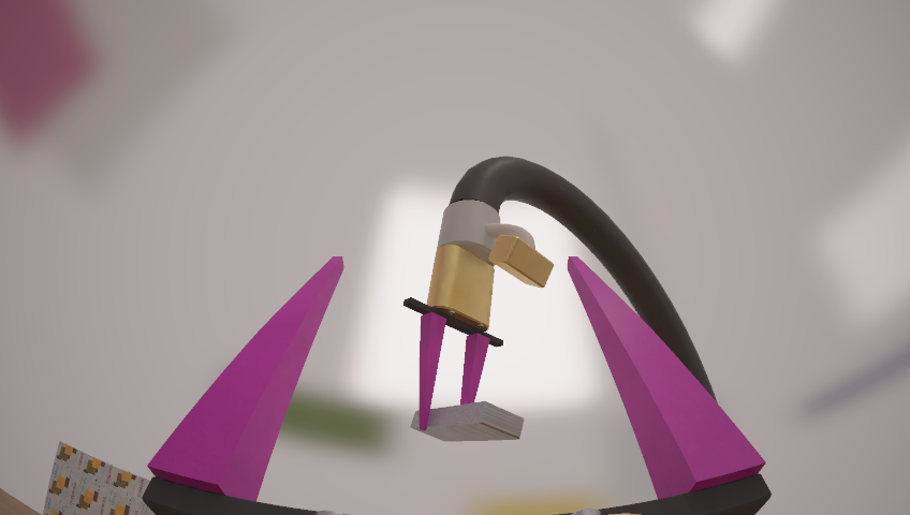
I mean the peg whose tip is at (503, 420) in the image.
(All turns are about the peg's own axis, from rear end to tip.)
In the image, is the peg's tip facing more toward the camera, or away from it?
toward

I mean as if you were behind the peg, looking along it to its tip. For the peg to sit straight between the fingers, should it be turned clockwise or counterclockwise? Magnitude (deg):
clockwise, 10 degrees

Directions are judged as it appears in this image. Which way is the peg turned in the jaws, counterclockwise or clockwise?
clockwise

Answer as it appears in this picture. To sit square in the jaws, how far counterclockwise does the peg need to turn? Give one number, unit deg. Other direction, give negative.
10
